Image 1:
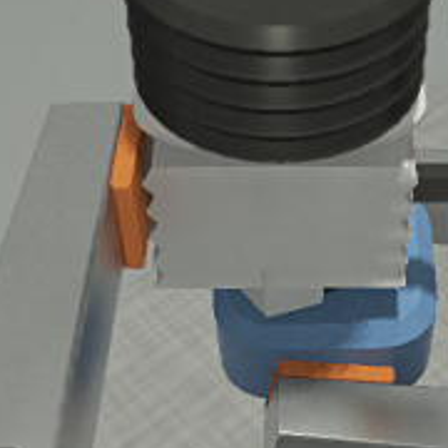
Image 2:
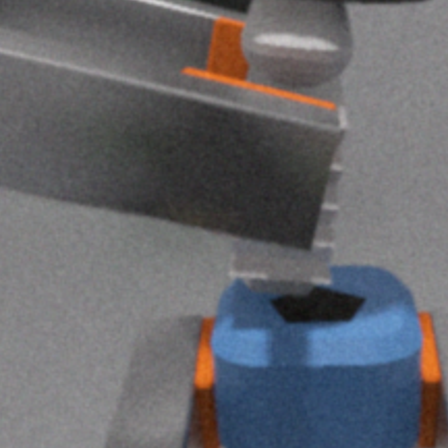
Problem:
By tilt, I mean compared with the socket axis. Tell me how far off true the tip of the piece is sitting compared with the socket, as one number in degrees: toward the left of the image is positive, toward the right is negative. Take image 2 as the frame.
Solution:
6°
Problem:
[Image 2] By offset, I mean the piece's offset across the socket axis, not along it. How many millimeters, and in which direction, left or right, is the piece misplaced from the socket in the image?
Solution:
5.0 mm, left
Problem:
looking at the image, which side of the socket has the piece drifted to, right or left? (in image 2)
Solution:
left
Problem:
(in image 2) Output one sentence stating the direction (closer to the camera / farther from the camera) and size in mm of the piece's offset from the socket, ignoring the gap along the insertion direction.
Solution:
The piece is 7.9 mm farther from the camera.
